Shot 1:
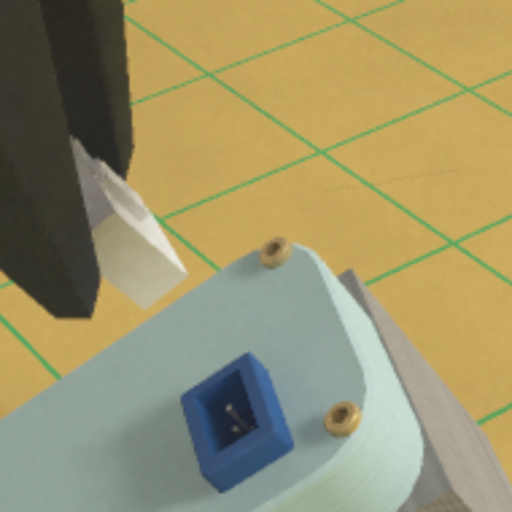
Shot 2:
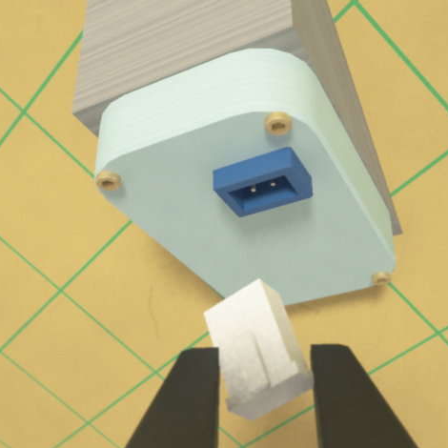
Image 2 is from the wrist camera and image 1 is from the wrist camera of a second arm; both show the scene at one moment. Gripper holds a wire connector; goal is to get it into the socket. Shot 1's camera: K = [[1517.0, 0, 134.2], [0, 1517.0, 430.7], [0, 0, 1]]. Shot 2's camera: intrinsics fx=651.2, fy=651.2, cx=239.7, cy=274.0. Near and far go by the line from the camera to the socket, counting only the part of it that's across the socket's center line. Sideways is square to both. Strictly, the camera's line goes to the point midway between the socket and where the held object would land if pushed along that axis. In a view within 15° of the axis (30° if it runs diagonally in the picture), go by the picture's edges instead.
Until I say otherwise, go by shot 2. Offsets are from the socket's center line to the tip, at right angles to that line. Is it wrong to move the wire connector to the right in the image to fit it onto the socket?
No

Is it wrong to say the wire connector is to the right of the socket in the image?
Yes

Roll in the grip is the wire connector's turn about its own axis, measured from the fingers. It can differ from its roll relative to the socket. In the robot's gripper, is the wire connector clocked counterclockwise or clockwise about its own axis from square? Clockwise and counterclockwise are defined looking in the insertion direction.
Counterclockwise

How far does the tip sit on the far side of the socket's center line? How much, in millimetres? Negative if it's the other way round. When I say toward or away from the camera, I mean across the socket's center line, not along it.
-4

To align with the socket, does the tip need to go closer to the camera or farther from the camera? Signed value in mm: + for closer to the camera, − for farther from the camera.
-4
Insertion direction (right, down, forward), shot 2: [-0.01, -0.88, 0.47]
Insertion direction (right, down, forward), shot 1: [0.58, 0.54, 0.62]
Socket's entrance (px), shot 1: [225, 411]
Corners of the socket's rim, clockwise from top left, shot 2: [227, 192], [284, 175], [299, 195], [243, 210]
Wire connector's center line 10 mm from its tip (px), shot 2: [258, 351]
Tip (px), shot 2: [241, 301]

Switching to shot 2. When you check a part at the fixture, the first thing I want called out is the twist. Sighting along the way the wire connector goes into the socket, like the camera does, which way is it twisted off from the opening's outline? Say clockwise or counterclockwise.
counterclockwise

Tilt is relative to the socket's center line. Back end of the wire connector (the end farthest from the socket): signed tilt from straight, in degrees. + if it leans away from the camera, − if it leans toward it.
-8°
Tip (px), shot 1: [148, 261]
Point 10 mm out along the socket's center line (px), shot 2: [265, 238]
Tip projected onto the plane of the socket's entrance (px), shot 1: [257, 377]

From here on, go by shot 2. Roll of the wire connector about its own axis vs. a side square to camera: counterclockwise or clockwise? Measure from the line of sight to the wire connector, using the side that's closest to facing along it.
Counterclockwise
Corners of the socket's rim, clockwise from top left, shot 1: [194, 397], [238, 368], [258, 427], [212, 456]
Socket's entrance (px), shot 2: [263, 193]

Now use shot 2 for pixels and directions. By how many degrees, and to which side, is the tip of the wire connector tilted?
15° to the left

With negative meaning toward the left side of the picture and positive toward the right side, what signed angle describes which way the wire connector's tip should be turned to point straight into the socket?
+15°
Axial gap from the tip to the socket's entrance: 25 mm
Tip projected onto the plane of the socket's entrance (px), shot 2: [239, 181]

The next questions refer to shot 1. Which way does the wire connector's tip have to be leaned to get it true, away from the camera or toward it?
Toward

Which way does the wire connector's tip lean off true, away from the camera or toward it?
Away
